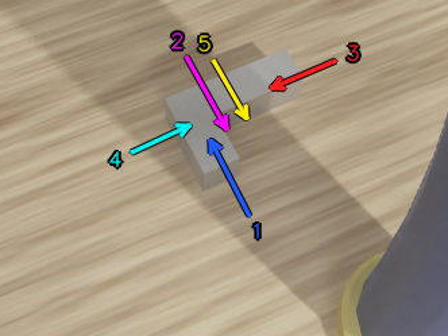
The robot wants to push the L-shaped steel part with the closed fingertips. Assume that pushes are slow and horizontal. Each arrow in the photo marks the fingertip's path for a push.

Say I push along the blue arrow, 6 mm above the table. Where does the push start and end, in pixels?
From (248, 214) to (210, 140)

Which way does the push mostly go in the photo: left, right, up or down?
up

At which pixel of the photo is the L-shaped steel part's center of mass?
(226, 113)

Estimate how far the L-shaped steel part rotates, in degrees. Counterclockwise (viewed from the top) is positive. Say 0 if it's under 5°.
-25
